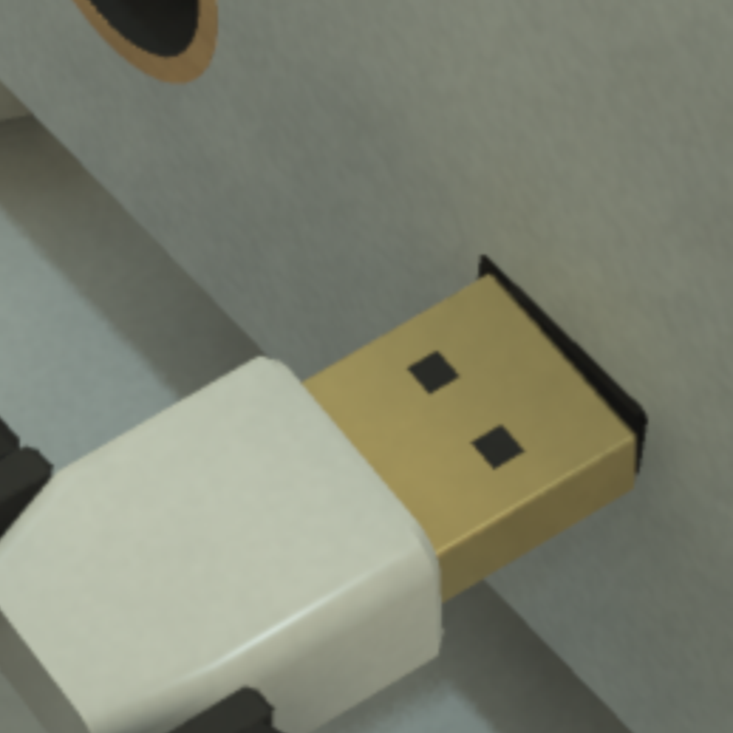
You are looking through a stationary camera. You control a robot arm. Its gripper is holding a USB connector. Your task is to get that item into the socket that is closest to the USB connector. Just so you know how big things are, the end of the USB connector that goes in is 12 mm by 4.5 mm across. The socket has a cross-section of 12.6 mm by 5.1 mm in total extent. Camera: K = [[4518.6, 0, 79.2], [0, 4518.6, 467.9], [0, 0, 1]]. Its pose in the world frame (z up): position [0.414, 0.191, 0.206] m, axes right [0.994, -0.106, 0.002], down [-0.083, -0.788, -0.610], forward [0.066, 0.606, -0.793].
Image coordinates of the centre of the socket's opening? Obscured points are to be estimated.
(559, 363)
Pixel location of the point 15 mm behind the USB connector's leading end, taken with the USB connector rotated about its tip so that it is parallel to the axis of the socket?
(317, 526)
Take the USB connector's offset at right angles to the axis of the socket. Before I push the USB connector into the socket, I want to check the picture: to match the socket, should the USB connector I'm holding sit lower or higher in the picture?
higher
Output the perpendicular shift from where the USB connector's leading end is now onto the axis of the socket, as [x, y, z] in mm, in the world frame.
[-0.6, 1.0, -0.6]
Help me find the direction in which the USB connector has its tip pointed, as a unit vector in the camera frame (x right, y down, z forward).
[0.84, -0.49, 0.24]
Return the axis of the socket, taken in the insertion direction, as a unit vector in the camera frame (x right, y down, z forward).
[0.81, -0.47, 0.36]
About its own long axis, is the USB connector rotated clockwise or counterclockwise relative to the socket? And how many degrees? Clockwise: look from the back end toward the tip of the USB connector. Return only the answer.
0°
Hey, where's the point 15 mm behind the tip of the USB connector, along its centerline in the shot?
(304, 531)
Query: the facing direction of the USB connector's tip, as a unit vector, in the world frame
[0.89, 0.44, 0.11]
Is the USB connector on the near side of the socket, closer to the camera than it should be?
Yes
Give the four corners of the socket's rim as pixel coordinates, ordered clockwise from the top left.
(480, 249), (649, 413), (638, 479), (473, 315)
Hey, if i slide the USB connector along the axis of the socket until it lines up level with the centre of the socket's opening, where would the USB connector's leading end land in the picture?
(576, 371)
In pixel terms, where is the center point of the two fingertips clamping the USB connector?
(151, 631)
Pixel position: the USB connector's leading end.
(563, 378)
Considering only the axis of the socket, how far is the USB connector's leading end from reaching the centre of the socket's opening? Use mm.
0.8 mm
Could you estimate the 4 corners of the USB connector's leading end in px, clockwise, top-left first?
(490, 269), (639, 436), (637, 489), (492, 323)
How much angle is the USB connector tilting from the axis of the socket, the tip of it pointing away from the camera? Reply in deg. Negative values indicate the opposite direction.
-7
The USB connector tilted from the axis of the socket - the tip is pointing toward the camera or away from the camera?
toward
